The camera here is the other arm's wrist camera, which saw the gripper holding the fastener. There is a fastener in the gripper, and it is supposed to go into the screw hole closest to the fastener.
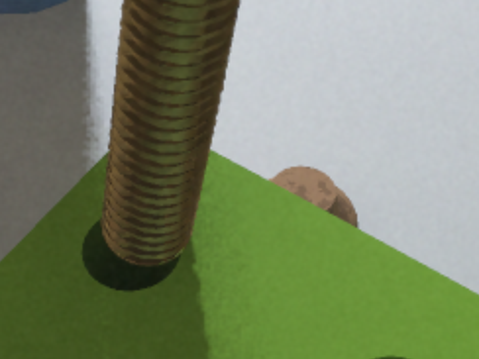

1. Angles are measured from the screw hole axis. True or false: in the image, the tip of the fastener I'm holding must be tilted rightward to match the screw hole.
True
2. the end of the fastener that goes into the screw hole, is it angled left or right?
left
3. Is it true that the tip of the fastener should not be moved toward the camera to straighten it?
No
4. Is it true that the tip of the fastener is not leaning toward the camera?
Yes
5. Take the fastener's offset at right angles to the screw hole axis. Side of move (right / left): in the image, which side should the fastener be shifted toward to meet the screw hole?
Left
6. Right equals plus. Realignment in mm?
-2 mm
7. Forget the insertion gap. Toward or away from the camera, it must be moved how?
Toward the camera
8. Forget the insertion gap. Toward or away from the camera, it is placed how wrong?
Too far away from the camera
